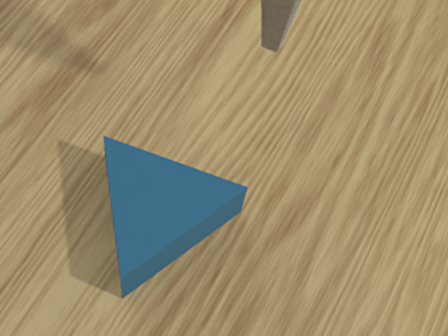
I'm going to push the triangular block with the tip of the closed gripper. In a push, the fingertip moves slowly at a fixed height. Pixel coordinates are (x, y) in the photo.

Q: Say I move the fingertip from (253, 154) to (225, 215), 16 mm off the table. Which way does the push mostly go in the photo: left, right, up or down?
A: down

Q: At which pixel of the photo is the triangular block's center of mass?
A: (156, 210)

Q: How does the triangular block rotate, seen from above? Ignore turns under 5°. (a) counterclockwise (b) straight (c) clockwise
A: c
